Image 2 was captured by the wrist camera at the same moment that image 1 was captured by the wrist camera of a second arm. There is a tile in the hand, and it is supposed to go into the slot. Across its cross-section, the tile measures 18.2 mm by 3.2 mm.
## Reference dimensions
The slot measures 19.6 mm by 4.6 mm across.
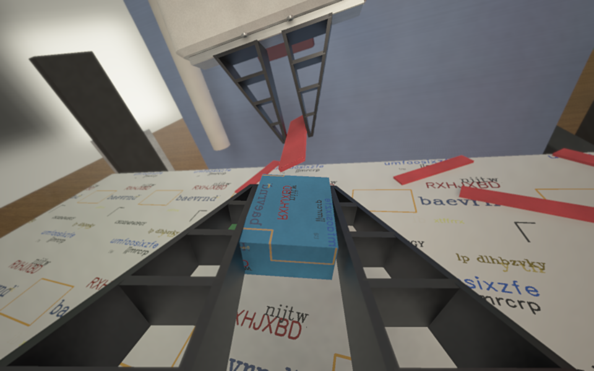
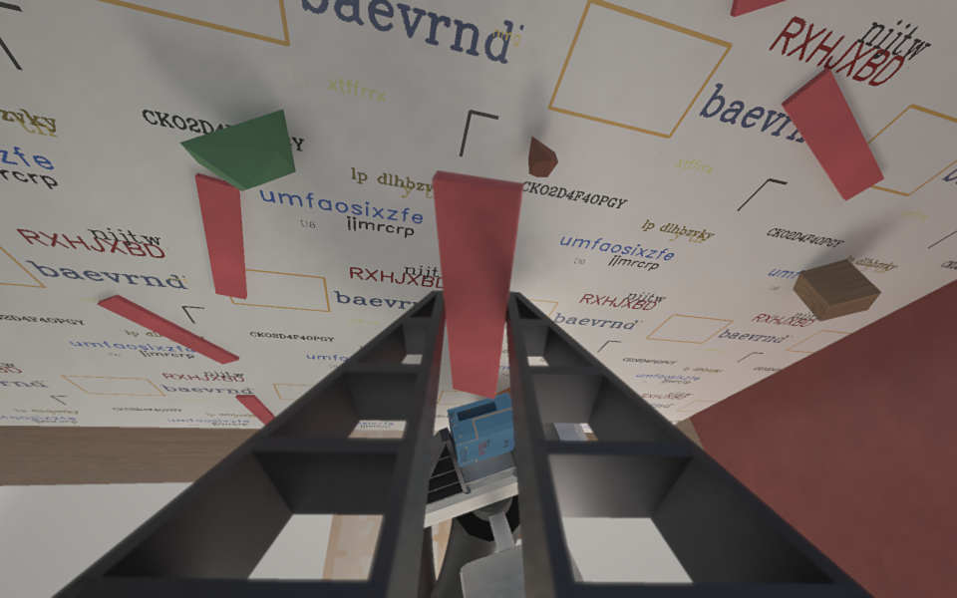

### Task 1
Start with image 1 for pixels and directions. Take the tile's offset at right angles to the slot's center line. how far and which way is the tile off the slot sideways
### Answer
2.0 mm left
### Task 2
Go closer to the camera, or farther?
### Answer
Farther.
